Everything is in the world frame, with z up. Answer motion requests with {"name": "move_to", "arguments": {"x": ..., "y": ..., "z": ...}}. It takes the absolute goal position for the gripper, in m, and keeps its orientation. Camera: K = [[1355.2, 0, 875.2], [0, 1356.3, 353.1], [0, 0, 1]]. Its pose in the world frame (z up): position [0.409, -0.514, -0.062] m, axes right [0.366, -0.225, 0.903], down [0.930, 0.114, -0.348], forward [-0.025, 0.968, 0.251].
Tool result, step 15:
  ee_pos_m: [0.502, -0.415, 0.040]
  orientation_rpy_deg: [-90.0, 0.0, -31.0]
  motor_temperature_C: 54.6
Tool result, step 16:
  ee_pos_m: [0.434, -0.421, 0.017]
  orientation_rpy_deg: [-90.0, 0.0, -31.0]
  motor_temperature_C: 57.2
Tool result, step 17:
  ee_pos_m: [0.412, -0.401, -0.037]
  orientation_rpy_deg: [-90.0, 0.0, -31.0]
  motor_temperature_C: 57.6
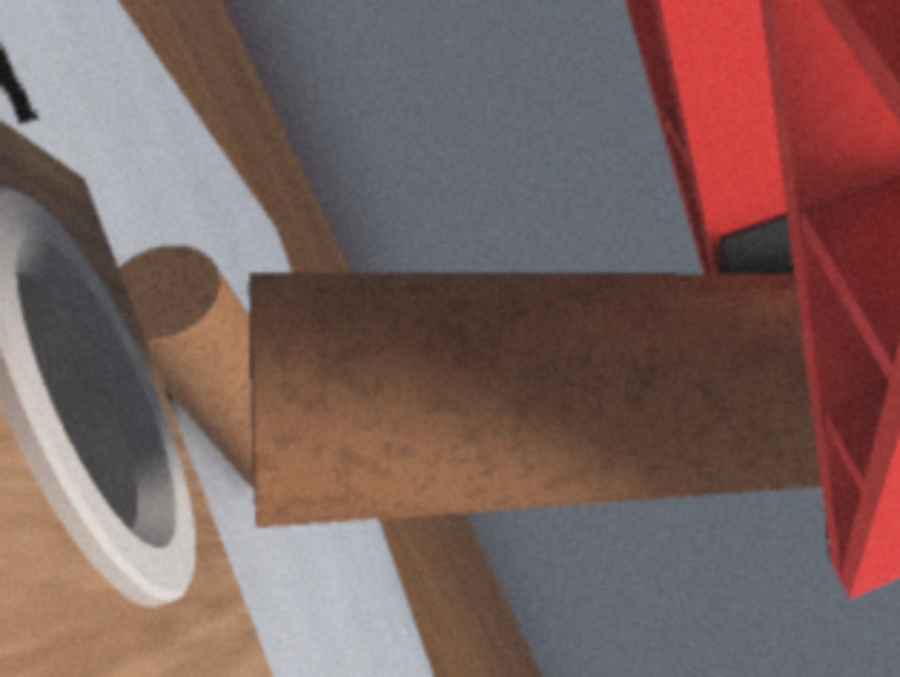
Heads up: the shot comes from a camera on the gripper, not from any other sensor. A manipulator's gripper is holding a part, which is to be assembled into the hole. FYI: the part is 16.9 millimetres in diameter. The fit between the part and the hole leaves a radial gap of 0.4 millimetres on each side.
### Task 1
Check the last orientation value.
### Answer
[-90.0, 0.0, -31.0]

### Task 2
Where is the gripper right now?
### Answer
[0.412, -0.401, -0.037]

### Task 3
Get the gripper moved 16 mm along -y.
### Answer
{"name": "move_to", "arguments": {"x": 0.412, "y": -0.417, "z": -0.037}}

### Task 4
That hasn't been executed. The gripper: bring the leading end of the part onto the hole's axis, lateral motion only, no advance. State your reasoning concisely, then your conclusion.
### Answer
Now at [0.412, -0.401, -0.037]
Move by [-0.003, -0.002, 0.000]
x: 0.412 - 0.003 = 0.409
y: -0.401 - 0.002 = -0.403
z: -0.037 + 0.000 = -0.037
Answer: {"name": "move_to", "arguments": {"x": 0.409, "y": -0.403, "z": -0.037}}
